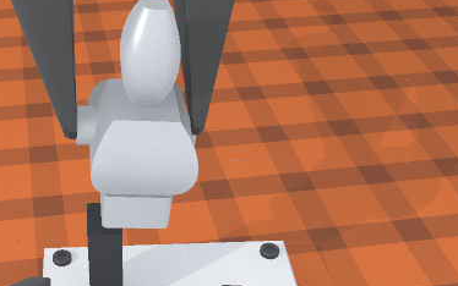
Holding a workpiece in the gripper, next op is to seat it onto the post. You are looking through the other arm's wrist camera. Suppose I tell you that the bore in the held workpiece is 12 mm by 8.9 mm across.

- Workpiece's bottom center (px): [132, 203]
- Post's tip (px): [104, 218]
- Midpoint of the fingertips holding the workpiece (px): [134, 133]
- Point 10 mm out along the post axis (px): [103, 187]
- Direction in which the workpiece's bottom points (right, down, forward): [-0.08, 0.76, 0.64]
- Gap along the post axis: 1 mm
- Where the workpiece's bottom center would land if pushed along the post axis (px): [132, 207]
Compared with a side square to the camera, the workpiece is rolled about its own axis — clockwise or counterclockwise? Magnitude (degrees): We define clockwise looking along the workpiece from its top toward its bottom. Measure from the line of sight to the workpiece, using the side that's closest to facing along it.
8° counterclockwise
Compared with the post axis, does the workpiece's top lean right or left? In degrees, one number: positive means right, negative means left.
+5
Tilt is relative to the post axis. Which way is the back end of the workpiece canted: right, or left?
It's canted right.
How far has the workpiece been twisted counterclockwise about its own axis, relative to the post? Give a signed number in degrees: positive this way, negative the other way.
+1
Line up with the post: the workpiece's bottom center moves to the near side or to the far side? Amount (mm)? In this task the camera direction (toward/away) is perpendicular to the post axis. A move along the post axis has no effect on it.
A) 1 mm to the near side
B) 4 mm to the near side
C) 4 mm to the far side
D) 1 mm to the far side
B
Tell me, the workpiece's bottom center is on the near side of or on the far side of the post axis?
Far side
